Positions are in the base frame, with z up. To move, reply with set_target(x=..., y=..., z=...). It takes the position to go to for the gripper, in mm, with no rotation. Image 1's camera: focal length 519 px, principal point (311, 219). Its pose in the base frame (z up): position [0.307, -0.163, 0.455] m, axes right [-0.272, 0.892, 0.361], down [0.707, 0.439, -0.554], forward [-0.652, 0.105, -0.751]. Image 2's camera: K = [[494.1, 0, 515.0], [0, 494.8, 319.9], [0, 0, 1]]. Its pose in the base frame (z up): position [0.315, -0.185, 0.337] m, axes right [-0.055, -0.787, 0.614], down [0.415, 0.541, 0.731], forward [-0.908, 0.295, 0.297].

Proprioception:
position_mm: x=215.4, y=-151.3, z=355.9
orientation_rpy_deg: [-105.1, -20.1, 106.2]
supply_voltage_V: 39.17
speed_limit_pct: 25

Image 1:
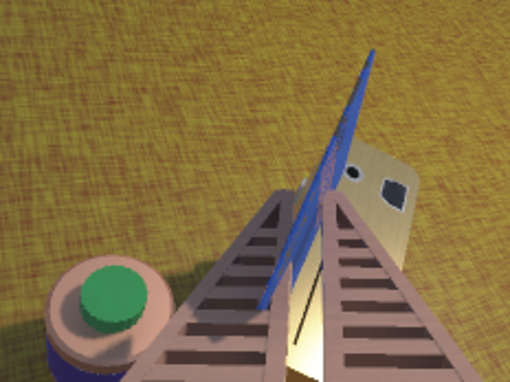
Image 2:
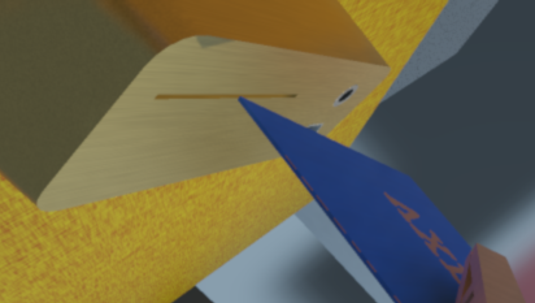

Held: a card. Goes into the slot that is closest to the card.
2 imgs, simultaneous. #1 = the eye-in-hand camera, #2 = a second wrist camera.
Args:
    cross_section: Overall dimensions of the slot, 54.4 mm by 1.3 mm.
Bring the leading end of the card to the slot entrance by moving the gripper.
set_target(x=216.6, y=-141.2, z=334.6)
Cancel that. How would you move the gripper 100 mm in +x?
set_target(x=315.4, y=-151.3, z=355.9)
